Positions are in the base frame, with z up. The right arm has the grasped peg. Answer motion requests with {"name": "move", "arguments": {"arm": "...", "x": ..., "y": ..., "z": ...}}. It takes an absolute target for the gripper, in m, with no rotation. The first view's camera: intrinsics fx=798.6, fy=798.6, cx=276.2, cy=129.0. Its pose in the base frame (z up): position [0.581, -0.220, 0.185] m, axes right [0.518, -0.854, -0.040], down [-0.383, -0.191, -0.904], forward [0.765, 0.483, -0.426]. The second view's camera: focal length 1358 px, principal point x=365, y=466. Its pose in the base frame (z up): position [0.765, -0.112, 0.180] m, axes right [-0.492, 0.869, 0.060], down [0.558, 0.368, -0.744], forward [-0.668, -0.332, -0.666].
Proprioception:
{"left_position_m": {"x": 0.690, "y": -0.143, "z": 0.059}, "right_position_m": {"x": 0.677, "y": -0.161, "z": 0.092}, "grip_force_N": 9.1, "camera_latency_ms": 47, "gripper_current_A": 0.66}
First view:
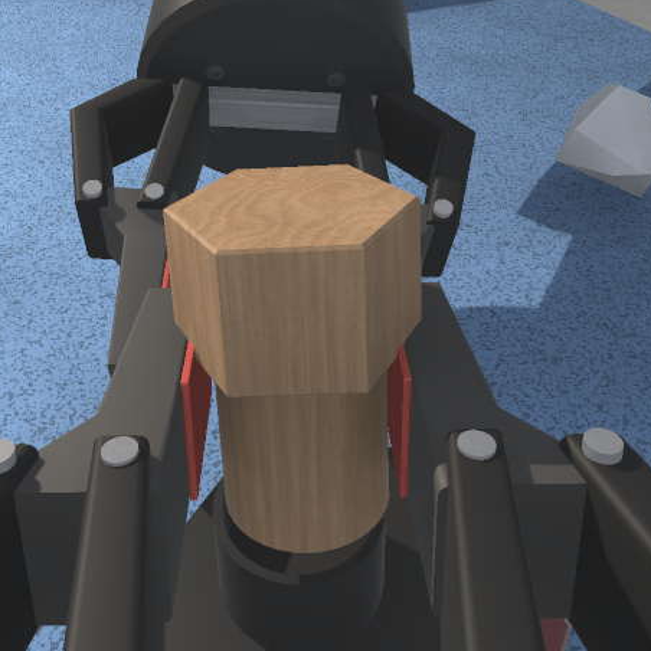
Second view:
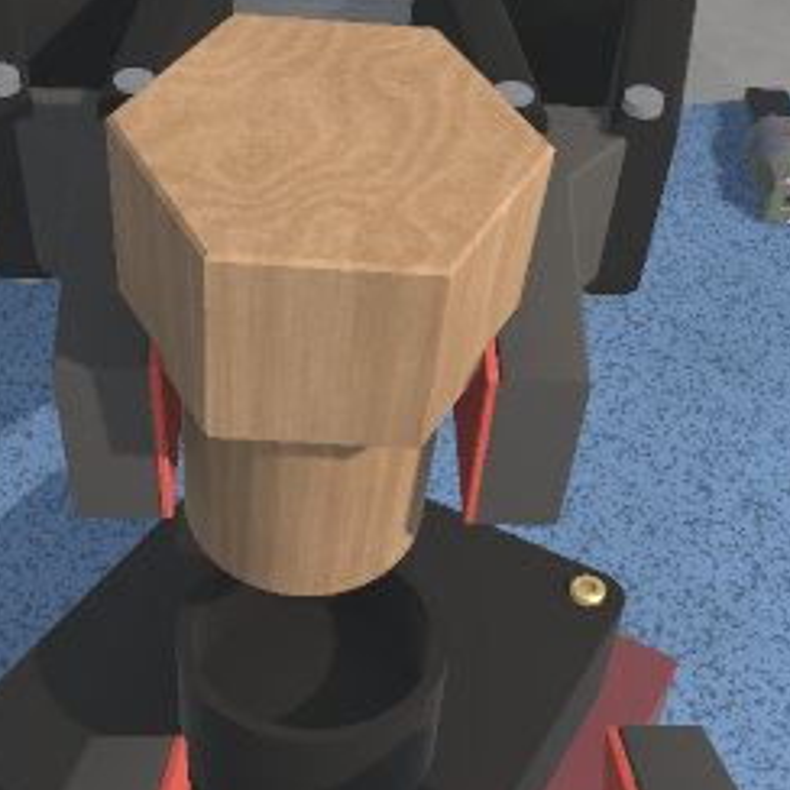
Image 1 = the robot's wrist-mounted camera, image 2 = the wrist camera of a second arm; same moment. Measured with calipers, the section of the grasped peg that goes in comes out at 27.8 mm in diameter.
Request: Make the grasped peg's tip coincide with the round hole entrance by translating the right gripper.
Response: {"name": "move", "arguments": {"arm": "right", "x": 0.684, "y": -0.155, "z": 0.080}}
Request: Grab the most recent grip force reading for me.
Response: 9.1 N
